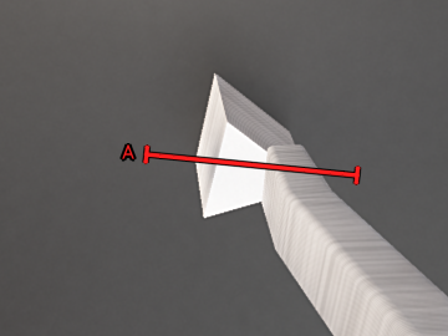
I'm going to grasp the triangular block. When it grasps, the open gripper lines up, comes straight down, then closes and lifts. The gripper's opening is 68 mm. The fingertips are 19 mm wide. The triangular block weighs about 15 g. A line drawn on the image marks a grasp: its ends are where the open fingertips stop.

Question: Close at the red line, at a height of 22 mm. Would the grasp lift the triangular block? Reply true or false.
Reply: true
